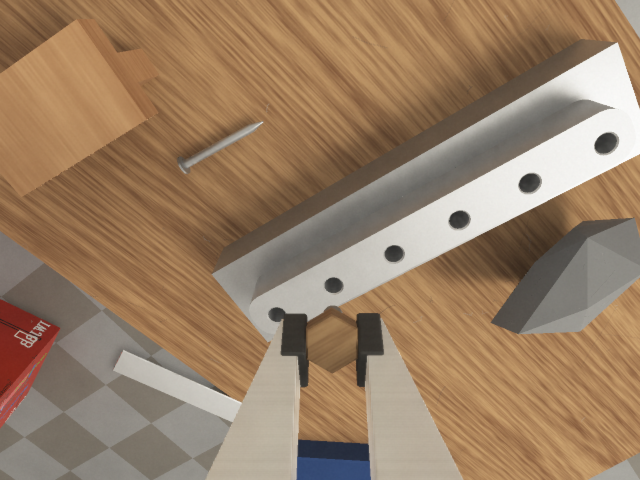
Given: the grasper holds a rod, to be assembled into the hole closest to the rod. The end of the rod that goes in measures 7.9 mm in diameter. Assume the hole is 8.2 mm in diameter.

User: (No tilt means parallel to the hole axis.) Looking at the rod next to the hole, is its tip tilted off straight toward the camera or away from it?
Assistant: Its tip is tilted off away from the camera.
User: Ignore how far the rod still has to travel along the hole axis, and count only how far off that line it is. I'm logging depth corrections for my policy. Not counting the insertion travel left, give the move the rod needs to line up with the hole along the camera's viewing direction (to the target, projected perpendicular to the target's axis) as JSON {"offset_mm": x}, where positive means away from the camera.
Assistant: {"offset_mm": 3.3}
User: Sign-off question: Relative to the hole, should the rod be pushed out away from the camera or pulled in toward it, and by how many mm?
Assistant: Out away from the camera, 3.3 mm
